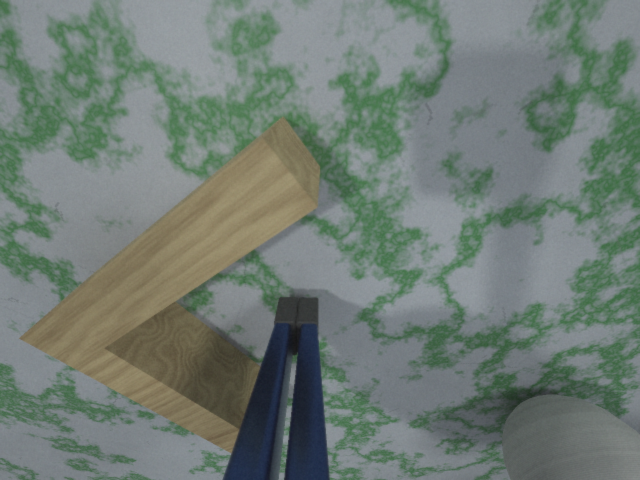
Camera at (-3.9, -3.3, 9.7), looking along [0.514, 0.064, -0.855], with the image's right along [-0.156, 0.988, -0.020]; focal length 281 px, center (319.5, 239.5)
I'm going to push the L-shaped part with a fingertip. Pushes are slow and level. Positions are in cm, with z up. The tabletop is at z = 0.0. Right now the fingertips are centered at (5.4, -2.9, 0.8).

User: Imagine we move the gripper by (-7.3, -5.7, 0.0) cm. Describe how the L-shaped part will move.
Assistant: It slides, and turns counterclockwise by about 35° (seen from above).
